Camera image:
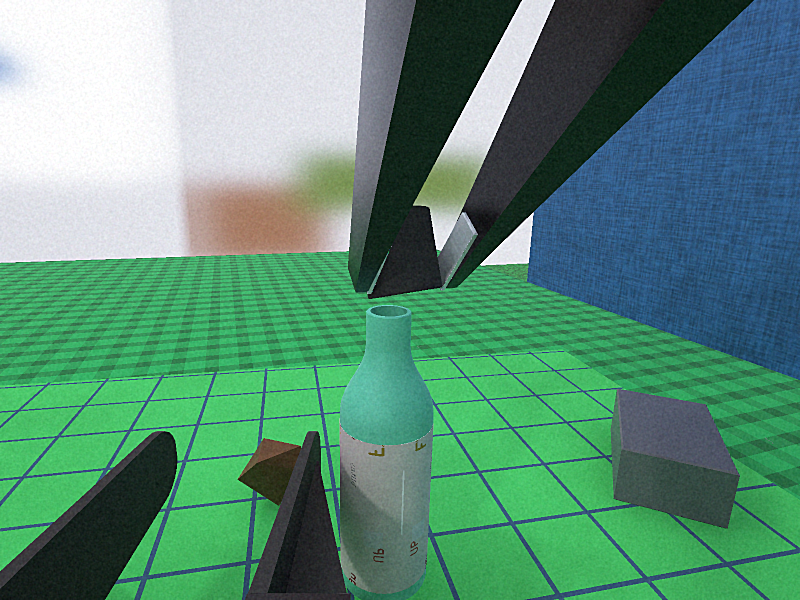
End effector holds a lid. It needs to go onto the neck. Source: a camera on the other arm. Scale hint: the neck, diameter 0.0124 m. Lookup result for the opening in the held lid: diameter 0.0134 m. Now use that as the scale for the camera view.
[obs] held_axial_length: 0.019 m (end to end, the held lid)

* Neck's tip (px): (388,310)
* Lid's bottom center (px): (405,293)
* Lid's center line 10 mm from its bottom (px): (398,252)
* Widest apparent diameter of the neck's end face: 45 px
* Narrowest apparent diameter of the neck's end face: 13 px
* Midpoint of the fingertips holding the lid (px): (402,281)
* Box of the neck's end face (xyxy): [366, 304, 411, 317]
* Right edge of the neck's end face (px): (411,311)
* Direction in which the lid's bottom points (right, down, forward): [0.16, 0.99, -0.01]
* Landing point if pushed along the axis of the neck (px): (404,325)
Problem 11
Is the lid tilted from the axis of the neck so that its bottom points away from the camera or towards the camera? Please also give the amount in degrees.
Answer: 15 deg towards
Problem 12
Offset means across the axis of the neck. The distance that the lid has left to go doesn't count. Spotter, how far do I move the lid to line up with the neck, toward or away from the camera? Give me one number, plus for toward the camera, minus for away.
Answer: -12.6 mm
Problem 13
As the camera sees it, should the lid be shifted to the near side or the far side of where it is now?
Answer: the far side
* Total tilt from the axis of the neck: 18 deg
